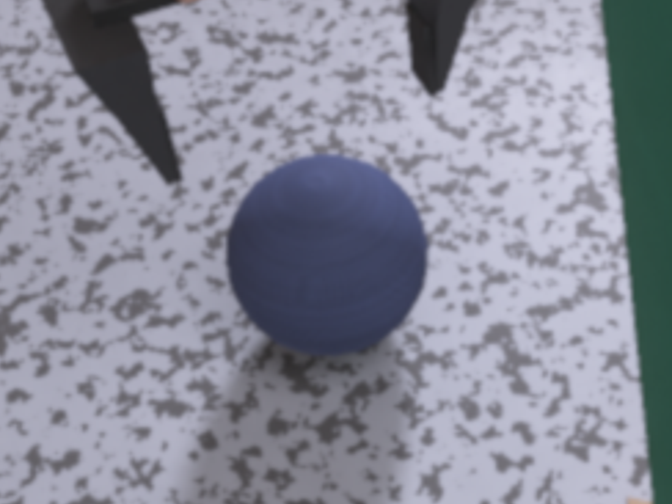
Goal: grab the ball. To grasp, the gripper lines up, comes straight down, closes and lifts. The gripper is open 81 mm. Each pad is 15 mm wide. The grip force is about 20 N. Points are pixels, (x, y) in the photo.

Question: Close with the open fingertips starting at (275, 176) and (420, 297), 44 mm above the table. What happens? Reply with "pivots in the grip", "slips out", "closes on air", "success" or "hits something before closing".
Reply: success
